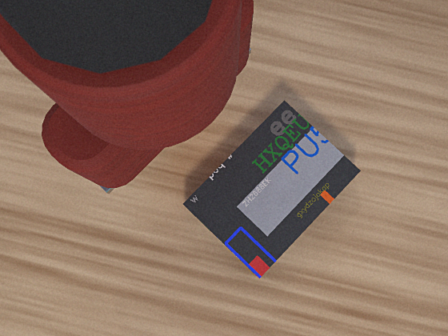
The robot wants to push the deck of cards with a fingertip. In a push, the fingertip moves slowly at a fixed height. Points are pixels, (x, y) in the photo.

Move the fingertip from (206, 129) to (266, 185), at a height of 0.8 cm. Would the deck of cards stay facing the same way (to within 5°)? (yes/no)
yes
